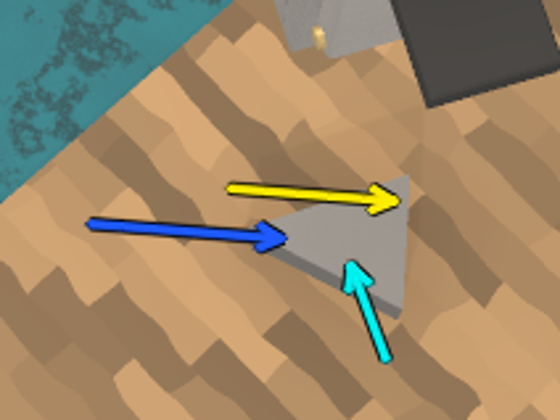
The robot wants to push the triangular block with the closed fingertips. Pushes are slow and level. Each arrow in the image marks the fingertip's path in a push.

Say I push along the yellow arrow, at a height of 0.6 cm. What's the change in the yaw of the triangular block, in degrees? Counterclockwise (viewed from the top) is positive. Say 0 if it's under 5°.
-10

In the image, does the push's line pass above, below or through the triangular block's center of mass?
Above it

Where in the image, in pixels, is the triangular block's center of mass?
[350, 243]

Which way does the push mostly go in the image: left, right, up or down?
right

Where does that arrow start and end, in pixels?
From [230, 188] to [393, 201]
